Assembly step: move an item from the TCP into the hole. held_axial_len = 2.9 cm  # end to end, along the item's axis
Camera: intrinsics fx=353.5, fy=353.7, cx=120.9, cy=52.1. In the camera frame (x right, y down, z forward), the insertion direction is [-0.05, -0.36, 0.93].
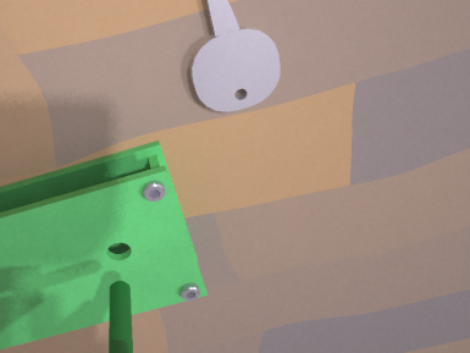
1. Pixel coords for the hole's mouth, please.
[119, 251]
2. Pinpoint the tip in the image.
[119, 285]
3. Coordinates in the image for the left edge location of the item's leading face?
[112, 285]
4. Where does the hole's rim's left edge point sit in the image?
[106, 252]
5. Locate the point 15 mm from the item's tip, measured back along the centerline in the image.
[120, 338]
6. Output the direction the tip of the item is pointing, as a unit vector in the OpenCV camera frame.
[-0.02, -0.35, 0.94]
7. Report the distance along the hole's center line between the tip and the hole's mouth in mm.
10 mm
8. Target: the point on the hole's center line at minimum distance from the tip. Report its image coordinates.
[120, 279]
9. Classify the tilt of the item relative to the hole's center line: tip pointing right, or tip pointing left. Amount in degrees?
Right, 2 degrees
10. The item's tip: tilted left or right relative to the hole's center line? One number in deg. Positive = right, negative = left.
+2
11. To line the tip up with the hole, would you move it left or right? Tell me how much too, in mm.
0 mm
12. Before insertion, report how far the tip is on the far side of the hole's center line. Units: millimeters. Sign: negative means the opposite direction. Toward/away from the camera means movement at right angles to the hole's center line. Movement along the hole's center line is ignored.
+3
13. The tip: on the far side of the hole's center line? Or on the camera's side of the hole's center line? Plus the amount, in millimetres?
Far side, 3 mm
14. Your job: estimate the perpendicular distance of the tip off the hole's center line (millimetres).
3 mm
